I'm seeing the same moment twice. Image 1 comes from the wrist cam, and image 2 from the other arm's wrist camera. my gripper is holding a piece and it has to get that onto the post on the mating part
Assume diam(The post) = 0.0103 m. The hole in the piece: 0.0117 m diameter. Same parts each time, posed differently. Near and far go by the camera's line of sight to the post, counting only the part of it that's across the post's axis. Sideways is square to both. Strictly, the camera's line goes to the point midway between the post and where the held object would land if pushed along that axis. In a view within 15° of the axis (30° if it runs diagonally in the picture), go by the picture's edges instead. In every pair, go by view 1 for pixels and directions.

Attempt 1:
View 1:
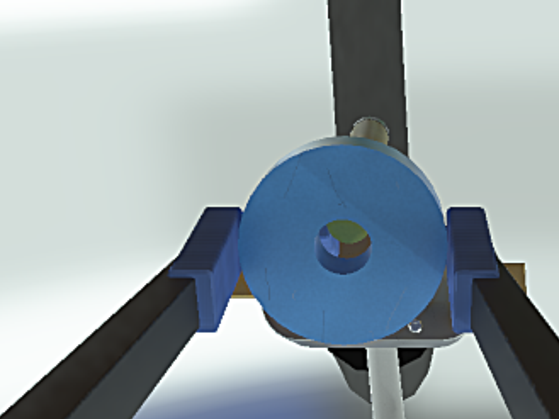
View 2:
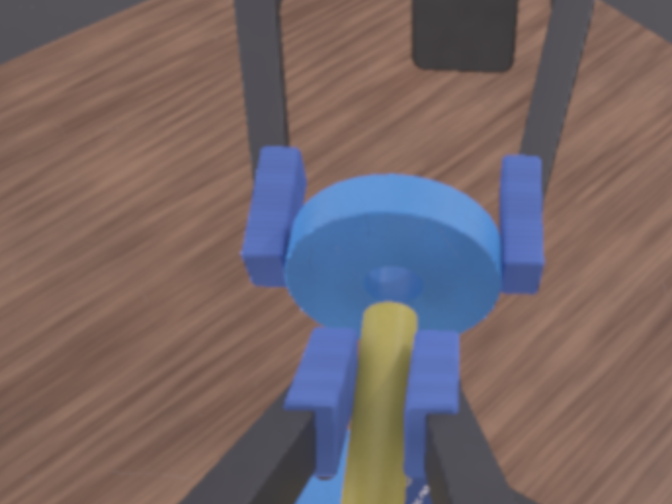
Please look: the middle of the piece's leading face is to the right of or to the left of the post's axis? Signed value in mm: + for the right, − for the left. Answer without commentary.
0.0
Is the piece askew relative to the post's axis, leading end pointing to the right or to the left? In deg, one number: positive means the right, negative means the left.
0
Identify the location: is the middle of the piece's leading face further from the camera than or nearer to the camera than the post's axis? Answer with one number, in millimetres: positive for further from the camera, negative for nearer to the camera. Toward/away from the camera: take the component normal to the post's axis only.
0.0
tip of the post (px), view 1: (349, 221)

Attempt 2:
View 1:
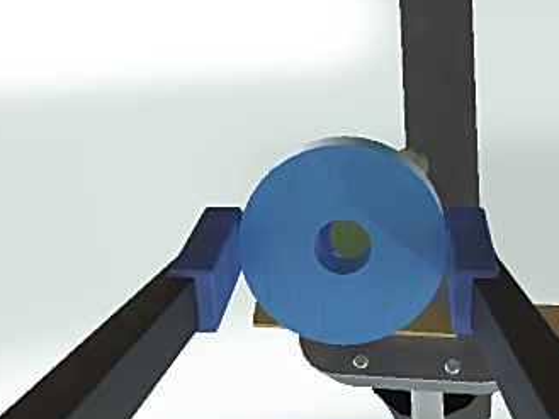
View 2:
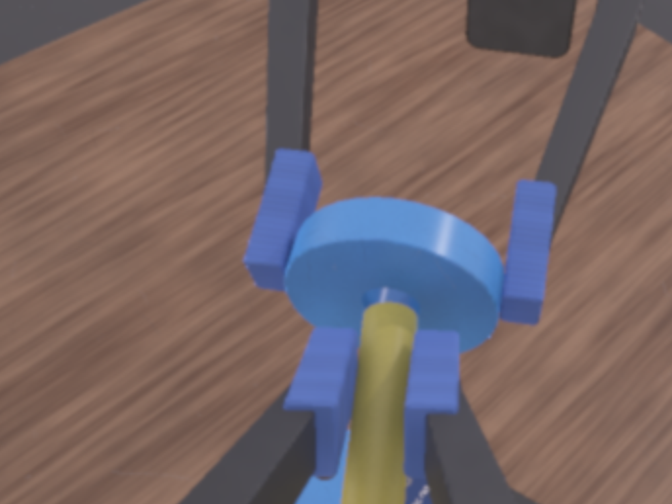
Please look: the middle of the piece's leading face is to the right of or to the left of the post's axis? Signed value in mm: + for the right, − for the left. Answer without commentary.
-0.3
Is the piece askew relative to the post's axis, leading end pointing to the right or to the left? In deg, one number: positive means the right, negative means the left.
-7
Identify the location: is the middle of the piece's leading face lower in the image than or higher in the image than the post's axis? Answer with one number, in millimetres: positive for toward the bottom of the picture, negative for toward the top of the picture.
-1.9
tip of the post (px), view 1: (351, 236)

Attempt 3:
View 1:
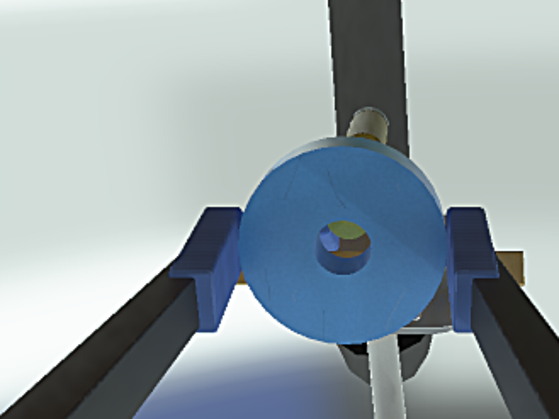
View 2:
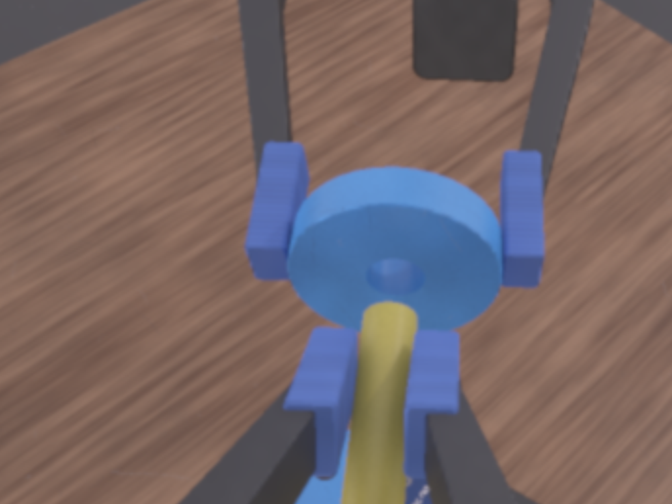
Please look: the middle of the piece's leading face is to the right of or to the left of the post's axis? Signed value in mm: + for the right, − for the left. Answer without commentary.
0.2
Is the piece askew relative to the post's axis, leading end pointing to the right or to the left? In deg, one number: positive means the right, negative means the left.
0
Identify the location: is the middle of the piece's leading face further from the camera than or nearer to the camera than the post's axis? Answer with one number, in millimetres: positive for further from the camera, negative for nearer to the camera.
-0.1
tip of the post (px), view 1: (348, 217)

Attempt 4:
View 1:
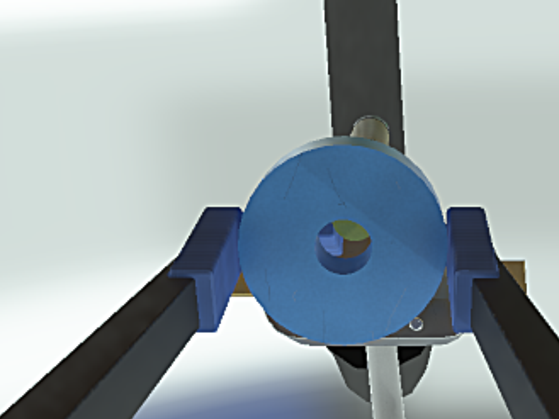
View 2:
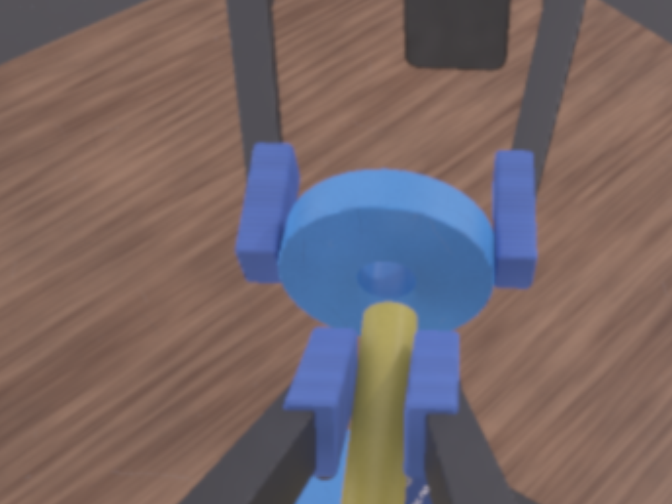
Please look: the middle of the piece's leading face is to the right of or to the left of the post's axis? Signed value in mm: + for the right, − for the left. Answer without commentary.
-1.4
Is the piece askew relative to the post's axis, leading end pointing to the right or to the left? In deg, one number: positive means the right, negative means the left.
-1
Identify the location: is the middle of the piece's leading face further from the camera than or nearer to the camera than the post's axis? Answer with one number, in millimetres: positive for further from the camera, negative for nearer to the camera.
0.5
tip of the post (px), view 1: (354, 219)

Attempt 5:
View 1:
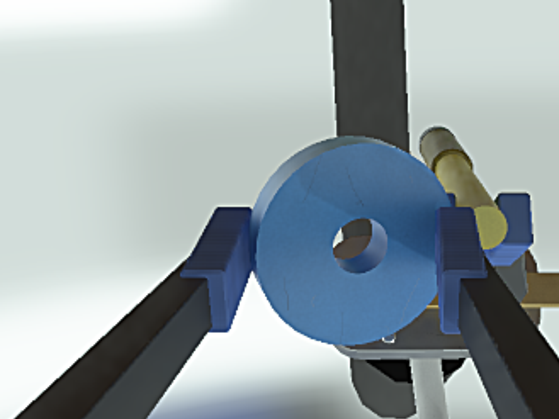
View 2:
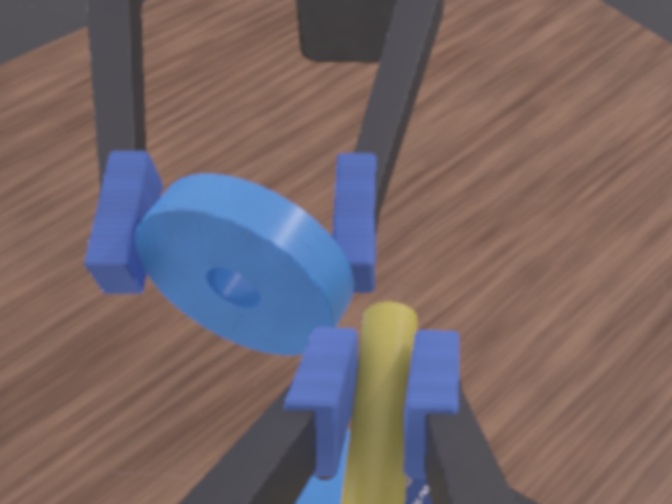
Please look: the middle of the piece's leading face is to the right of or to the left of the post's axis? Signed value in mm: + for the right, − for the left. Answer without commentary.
-29.8
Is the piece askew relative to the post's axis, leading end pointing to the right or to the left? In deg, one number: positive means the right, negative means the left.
-18
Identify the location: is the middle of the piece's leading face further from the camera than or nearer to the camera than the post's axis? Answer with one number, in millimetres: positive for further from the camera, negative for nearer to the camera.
-8.9
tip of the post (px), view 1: (484, 227)

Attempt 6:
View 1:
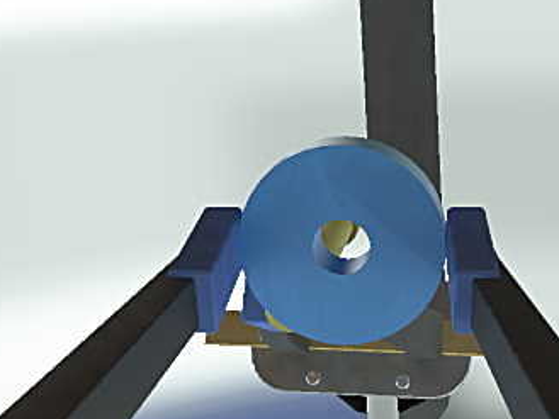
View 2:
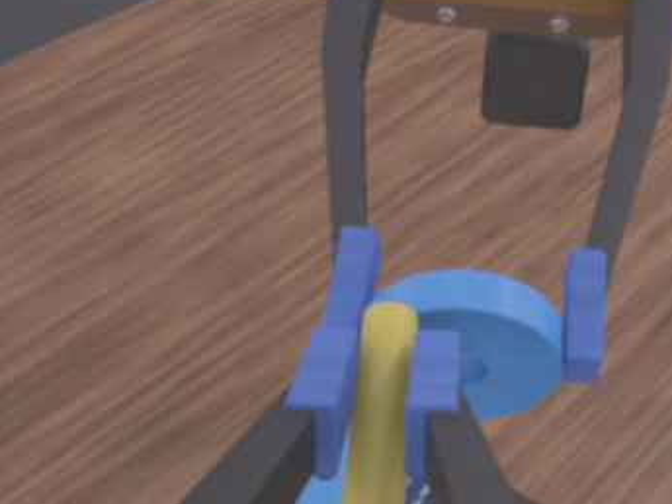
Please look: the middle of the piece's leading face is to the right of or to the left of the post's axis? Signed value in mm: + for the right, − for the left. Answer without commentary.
3.3
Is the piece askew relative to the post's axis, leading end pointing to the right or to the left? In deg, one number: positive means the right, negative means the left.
-1
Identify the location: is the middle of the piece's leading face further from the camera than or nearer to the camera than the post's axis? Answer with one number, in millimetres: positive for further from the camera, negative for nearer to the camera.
-23.1
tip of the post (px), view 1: (287, 310)
